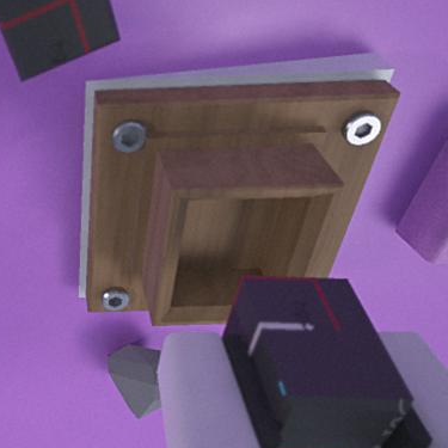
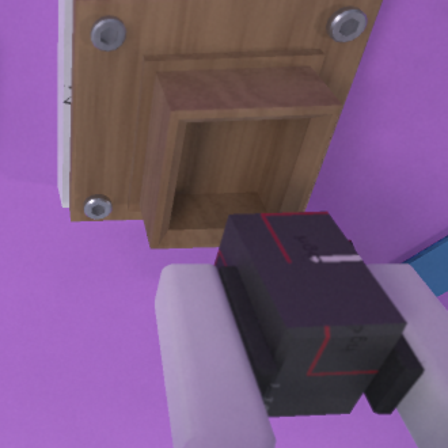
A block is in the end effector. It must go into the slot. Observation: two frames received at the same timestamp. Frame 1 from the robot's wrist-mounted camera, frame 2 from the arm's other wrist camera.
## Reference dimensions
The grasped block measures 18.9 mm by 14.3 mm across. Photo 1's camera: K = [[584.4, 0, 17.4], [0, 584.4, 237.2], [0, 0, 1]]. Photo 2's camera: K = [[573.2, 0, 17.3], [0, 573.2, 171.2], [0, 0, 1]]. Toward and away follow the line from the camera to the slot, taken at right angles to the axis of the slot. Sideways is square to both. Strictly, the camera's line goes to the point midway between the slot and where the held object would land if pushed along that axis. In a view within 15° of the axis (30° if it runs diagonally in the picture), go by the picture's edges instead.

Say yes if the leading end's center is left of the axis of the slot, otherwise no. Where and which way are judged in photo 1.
no
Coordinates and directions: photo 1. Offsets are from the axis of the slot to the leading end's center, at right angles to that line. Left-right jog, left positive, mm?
1.3 mm
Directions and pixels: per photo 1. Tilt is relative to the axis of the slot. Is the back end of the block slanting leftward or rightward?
It slants leftward.
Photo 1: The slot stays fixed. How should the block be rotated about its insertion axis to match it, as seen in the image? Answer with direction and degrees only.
counterclockwise 2 degrees
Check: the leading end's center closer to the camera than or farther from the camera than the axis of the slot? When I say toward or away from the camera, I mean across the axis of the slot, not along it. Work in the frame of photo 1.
closer
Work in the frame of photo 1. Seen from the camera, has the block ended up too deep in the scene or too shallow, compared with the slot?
Too shallow
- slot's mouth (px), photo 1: (239, 263)
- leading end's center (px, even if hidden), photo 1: (273, 318)
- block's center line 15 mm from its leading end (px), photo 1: (307, 404)
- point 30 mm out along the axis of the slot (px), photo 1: (306, 414)
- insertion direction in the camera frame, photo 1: [0.00, -0.63, 0.78]
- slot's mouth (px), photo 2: (237, 185)
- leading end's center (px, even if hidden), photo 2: (259, 254)
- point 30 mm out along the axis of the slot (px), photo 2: (305, 333)
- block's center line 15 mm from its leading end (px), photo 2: (301, 335)
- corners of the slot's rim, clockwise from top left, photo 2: (189, 129), (316, 125), (278, 234), (170, 237)
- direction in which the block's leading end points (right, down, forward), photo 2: [-0.05, -0.61, 0.79]
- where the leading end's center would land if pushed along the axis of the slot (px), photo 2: (231, 193)
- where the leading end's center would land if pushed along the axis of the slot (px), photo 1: (244, 255)
